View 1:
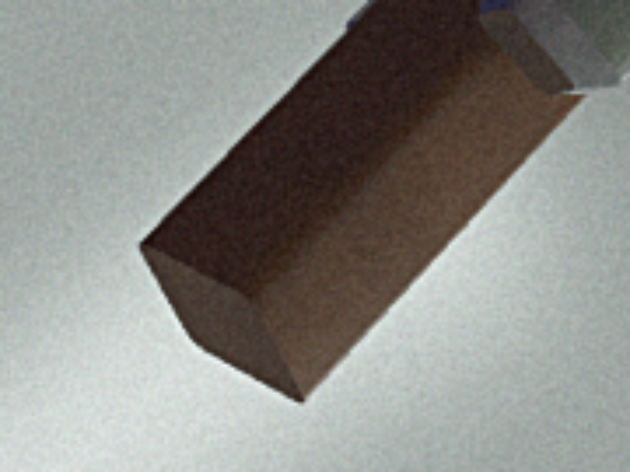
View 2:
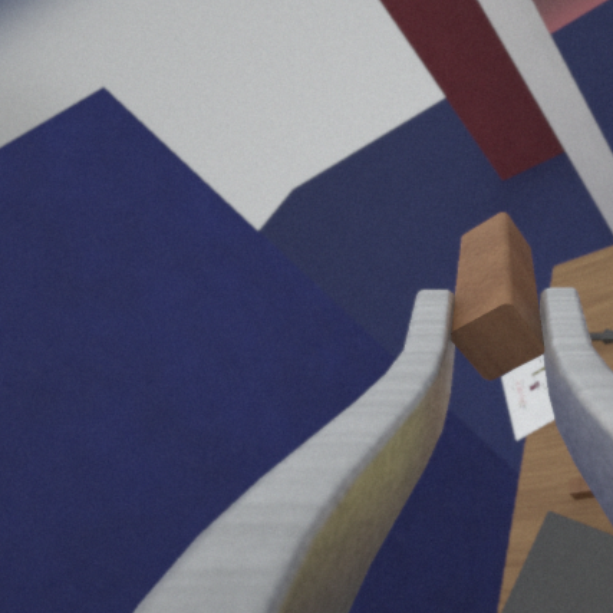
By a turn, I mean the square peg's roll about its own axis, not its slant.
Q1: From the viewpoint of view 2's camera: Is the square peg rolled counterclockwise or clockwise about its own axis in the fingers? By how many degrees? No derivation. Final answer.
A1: 32.0° counterclockwise
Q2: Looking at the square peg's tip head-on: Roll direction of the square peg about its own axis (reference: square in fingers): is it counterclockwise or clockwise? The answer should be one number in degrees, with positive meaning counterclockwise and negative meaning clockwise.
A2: -32.0
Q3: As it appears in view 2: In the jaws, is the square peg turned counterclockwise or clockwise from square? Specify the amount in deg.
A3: 32.0° counterclockwise
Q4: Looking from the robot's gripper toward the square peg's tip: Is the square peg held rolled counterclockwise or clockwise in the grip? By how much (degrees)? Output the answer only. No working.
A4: 32.0° counterclockwise
